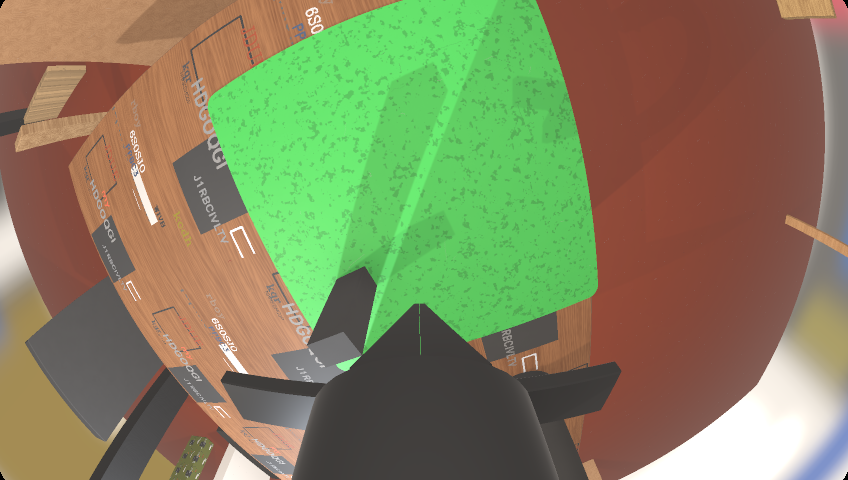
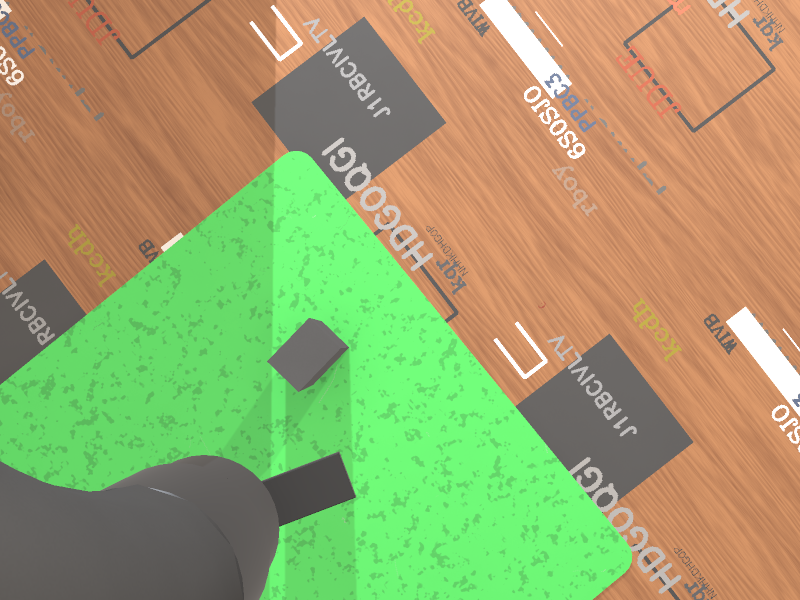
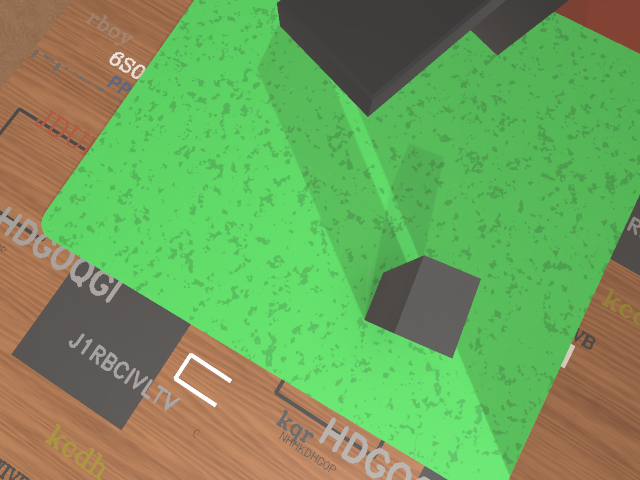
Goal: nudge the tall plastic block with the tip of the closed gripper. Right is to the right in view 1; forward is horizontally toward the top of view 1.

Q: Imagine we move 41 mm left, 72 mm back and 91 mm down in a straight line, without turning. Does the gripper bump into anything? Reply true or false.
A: true
